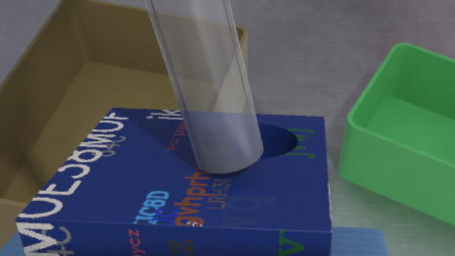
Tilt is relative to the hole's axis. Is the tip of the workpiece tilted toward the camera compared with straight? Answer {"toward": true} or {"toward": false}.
{"toward": false}
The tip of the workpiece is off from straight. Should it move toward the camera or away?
toward
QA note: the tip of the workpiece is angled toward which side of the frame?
Right
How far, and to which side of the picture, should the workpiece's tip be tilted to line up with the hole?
12° to the left
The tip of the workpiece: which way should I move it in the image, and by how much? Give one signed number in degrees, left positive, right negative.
12°
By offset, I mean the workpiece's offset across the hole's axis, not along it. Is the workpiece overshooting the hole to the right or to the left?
left
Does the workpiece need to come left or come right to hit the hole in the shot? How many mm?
Right, 2.9 mm
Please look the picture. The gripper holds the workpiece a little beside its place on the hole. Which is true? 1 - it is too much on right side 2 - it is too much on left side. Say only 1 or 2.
2
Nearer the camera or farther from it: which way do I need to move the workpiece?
Farther from it.
